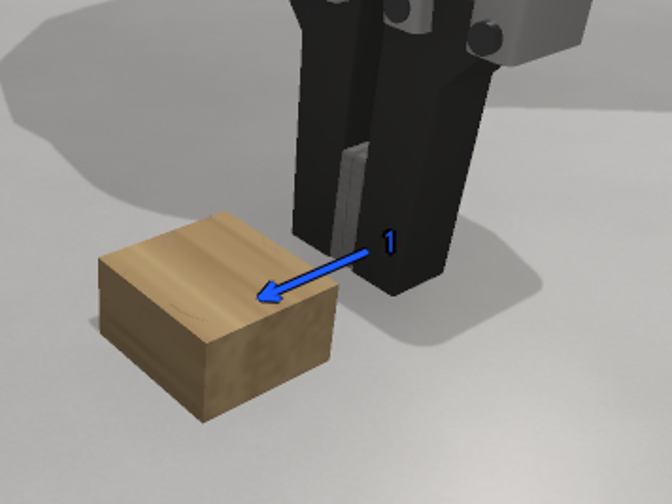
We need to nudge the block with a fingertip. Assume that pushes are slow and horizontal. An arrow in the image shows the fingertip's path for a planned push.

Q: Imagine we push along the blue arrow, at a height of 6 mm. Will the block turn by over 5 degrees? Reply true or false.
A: false
